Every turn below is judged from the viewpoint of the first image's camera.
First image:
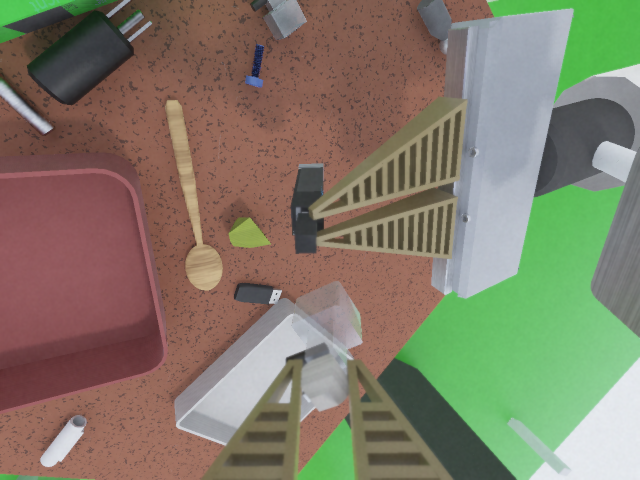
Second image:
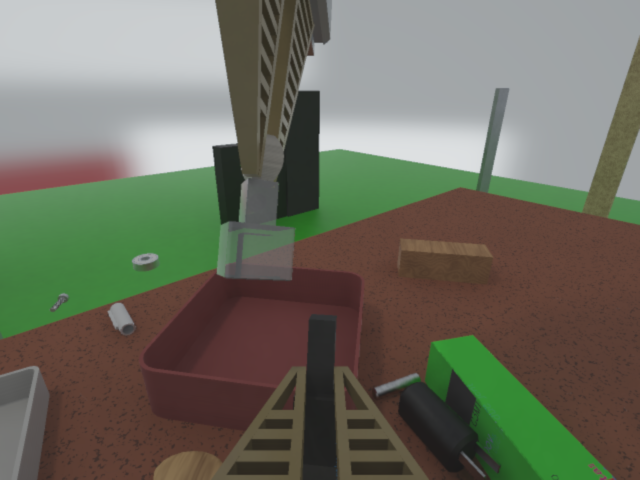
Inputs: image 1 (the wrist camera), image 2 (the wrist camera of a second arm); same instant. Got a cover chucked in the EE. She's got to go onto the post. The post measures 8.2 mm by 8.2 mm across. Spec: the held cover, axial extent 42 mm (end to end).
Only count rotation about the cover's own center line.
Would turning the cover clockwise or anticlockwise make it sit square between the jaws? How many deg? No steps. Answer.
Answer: Clockwise, 29 deg
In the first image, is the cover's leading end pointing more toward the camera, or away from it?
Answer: Away
